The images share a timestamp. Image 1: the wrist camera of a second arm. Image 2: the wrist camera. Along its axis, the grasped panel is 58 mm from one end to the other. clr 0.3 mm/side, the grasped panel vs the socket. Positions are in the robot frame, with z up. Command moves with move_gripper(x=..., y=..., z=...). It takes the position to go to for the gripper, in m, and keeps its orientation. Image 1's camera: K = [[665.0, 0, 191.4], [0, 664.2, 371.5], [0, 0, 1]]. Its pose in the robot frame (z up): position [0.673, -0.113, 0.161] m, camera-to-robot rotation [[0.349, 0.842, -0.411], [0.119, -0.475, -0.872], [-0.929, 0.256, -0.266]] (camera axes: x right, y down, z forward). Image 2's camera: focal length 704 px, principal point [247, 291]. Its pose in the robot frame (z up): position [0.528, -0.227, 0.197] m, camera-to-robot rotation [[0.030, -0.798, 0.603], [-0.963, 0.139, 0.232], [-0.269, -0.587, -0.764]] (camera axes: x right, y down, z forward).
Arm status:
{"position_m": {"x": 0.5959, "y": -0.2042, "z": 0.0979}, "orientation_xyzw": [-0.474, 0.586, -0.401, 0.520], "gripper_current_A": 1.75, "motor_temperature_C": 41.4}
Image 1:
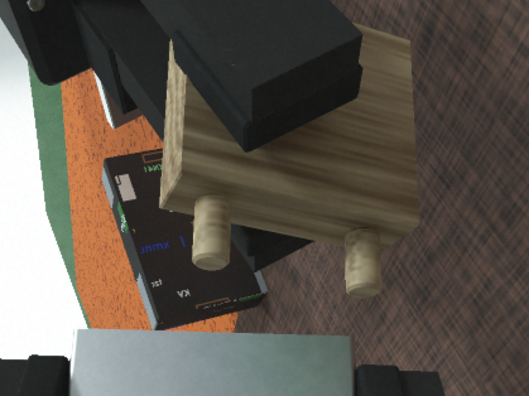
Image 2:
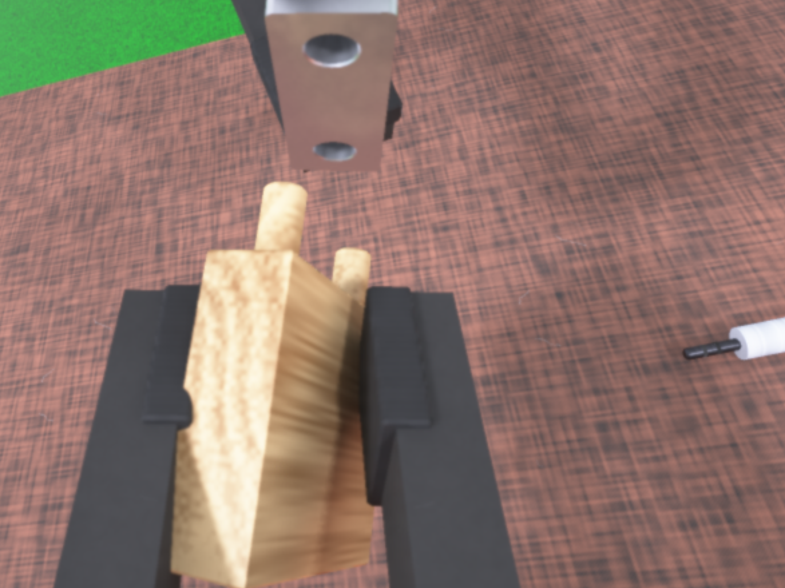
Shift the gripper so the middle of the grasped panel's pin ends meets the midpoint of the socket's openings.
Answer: move_gripper(x=0.6037, y=-0.2094, z=0.1162)
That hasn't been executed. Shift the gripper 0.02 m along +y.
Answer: move_gripper(x=0.5959, y=-0.1842, z=0.0979)
